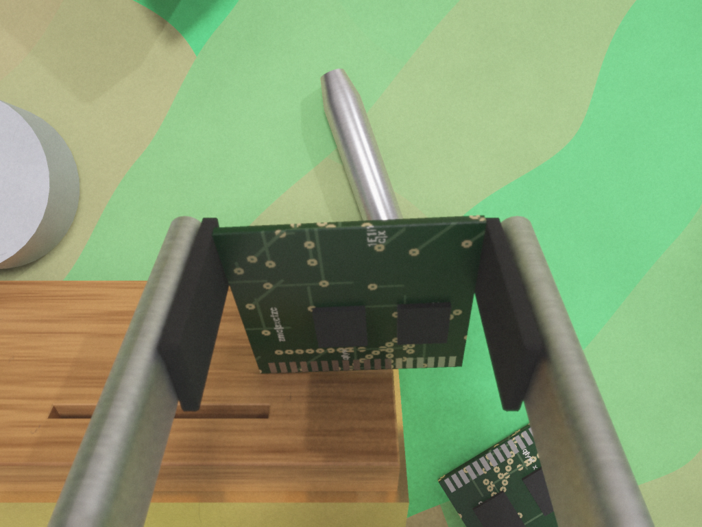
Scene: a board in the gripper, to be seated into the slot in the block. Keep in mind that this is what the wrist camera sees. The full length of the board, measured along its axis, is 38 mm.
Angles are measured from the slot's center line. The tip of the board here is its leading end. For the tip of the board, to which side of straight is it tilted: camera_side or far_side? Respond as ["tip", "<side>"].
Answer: ["tip", "far_side"]
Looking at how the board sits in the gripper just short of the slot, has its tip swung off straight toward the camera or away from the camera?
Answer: Its tip has swung 6° away from the camera.
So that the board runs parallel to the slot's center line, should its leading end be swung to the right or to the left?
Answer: left
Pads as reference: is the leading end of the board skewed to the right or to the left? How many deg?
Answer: right, 3 degrees
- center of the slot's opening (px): [159, 411]
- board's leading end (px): [360, 367]
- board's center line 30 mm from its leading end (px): [351, 263]
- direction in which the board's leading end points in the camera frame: [0.06, 0.67, 0.74]
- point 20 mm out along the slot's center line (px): [130, 338]
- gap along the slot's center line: 0.001 m
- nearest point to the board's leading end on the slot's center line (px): [157, 406]
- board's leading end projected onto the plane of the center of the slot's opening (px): [360, 371]
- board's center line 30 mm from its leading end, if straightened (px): [362, 247]
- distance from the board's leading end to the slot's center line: 0.038 m
